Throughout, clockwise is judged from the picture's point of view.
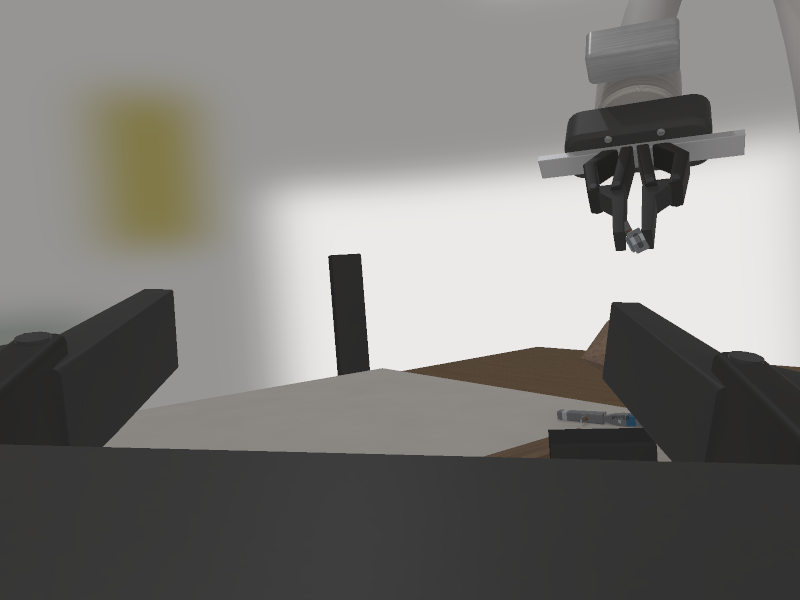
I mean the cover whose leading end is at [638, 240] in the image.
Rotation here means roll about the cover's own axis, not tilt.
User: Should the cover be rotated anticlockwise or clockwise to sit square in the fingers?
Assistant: Clockwise
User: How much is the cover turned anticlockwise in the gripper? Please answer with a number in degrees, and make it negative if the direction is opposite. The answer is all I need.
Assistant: 24
